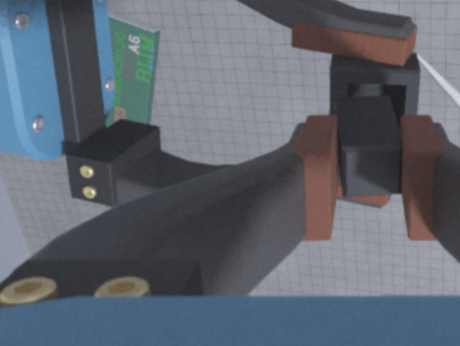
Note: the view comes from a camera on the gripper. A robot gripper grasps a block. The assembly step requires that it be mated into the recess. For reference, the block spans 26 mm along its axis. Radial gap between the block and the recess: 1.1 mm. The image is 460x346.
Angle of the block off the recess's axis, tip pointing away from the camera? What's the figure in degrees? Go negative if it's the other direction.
-6
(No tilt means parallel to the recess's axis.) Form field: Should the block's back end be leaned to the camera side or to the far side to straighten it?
The back end should be leaned 6° to the camera side.
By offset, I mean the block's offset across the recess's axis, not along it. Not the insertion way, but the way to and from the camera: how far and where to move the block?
3 mm farther from the camera
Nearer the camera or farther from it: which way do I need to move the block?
Farther from it.
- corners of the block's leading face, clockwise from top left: [338, 99], [384, 97], [383, 136], [339, 139]
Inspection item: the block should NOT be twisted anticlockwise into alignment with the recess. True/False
True
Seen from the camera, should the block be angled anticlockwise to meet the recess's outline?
No
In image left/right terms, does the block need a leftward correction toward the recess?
No
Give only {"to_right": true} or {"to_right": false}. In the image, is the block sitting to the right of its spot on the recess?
{"to_right": false}
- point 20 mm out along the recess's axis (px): [377, 141]
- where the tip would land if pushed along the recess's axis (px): [362, 102]
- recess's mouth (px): [376, 111]
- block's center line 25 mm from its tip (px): [372, 171]
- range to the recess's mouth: 17.6 cm
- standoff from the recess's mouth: 11 mm
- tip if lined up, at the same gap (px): [376, 127]
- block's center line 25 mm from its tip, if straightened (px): [360, 162]
